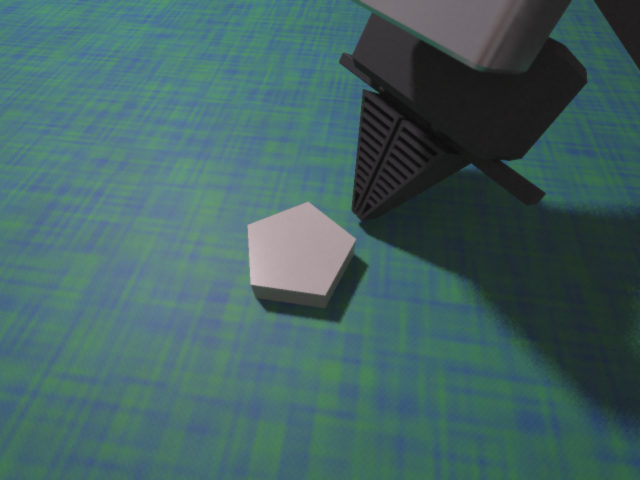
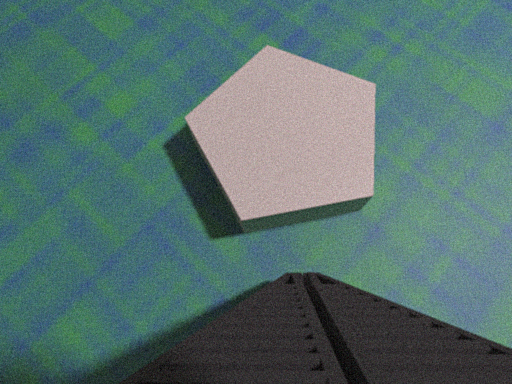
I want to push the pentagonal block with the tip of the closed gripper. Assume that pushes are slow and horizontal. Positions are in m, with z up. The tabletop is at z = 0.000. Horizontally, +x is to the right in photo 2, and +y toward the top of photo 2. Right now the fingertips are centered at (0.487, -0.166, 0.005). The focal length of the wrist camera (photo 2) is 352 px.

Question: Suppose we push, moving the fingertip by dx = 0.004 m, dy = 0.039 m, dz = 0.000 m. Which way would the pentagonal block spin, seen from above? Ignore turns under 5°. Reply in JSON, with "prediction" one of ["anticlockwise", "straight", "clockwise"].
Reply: {"prediction": "anticlockwise"}

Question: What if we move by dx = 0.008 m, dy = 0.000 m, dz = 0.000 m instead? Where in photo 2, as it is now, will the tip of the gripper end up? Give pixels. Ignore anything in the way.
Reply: (330, 298)
